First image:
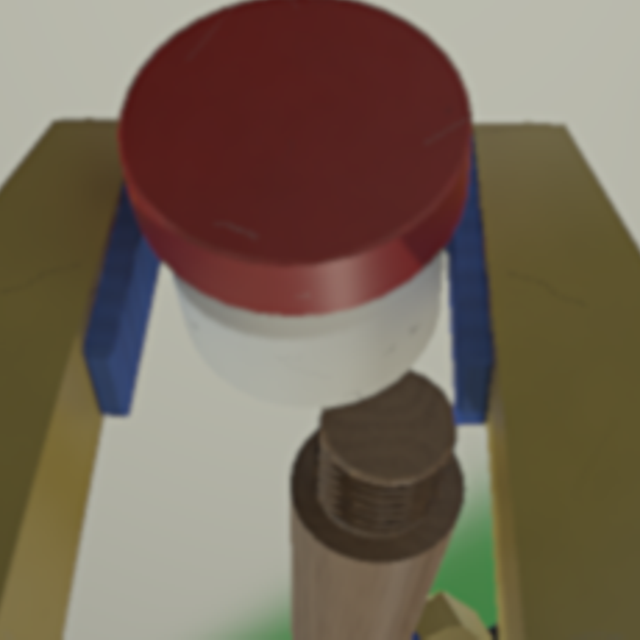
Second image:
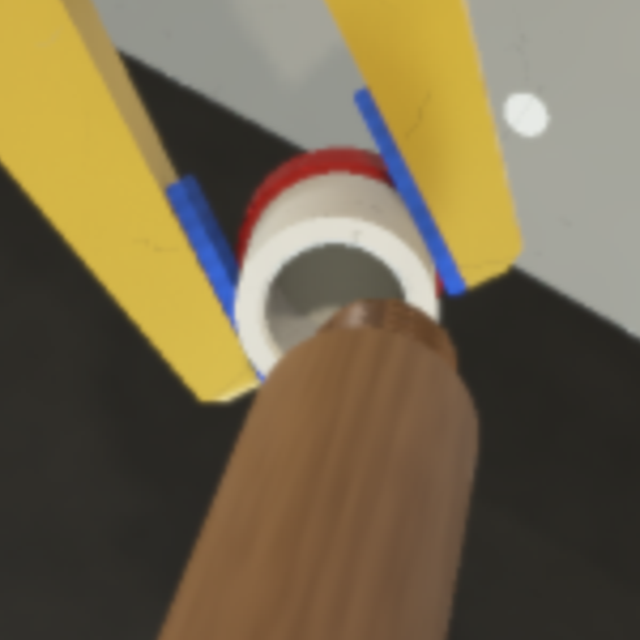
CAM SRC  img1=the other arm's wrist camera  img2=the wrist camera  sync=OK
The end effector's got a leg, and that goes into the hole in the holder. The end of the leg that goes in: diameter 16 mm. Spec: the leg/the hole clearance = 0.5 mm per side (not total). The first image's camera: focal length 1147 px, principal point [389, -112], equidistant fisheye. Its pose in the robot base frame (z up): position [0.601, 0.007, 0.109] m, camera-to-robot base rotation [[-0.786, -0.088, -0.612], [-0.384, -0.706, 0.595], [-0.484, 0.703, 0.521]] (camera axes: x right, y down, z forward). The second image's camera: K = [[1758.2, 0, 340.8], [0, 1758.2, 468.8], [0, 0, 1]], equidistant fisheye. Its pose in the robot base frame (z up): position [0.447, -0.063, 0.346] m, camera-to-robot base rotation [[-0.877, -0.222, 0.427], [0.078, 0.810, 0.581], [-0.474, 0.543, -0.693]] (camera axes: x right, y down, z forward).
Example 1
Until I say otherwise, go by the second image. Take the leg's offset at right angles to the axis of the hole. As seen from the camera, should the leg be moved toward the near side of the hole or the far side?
far
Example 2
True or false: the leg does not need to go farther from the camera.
False
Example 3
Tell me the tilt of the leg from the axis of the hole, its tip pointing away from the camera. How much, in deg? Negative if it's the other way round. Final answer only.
0.1
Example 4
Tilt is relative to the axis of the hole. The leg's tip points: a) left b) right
b
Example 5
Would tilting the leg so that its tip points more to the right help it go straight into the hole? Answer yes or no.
no
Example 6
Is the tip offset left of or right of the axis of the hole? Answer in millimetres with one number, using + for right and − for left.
6
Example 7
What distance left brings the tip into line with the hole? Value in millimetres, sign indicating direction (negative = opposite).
6
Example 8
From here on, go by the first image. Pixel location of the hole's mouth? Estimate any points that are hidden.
[311, 293]
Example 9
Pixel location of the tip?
[389, 421]
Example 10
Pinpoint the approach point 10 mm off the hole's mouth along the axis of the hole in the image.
[316, 343]
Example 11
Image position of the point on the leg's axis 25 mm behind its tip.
[373, 506]
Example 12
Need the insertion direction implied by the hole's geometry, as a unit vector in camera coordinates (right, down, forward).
[0.00, -0.78, -0.63]
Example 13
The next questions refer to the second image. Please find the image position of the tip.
[383, 365]
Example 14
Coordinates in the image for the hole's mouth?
[335, 313]
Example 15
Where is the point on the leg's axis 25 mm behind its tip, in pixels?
[355, 466]
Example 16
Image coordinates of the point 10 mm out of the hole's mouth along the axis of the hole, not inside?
[332, 343]
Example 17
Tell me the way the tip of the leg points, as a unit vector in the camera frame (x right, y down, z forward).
[0.13, -0.42, 0.90]
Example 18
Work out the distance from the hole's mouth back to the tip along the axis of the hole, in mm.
27
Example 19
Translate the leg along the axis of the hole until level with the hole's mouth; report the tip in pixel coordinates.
[385, 280]
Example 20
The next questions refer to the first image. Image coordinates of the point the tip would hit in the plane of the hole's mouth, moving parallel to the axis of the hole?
[389, 302]
